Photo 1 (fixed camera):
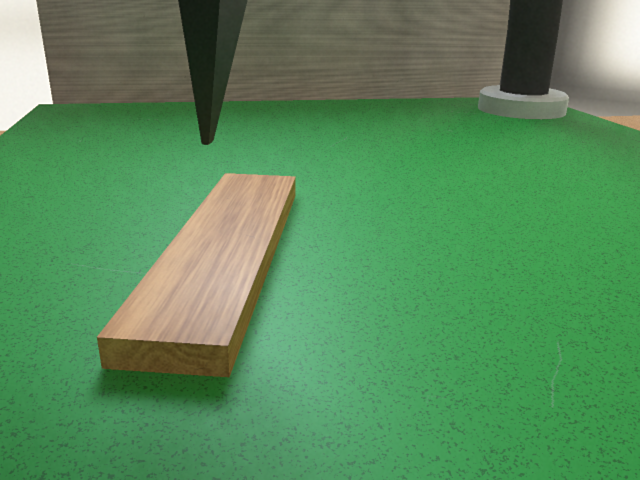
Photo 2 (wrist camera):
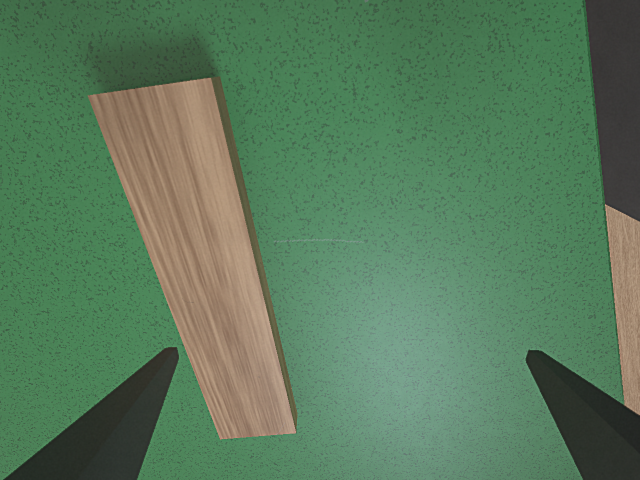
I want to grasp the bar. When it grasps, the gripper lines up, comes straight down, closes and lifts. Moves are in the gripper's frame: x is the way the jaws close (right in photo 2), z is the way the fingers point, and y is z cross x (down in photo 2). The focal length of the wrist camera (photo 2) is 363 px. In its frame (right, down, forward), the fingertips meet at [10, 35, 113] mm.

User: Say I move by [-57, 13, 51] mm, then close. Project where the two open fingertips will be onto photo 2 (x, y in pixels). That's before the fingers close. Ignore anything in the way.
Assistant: [96, 291] and [336, 293]

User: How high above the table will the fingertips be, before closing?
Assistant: 7 mm

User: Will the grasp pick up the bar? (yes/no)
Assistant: yes

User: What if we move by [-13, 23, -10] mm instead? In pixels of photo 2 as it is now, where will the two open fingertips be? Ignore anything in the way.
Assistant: [137, 430] and [481, 432]

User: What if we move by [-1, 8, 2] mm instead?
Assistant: [182, 365] and [514, 367]

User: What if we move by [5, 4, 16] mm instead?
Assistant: [208, 329] and [514, 331]

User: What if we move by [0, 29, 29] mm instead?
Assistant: [214, 353] and [473, 355]

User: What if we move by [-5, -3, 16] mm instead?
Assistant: [179, 312] and [493, 314]

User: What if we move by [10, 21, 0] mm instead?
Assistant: [218, 400] and [540, 402]
